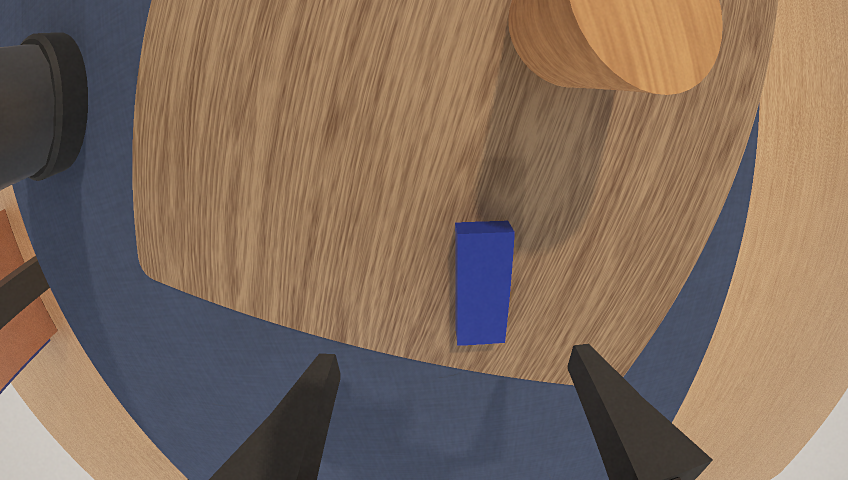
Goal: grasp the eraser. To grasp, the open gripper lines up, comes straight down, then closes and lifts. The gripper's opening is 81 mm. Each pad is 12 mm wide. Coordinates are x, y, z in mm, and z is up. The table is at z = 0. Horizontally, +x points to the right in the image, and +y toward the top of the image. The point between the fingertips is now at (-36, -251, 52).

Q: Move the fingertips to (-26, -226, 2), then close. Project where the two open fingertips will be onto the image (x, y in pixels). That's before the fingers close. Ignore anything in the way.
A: (378, 239) and (563, 235)

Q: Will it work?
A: Yes.
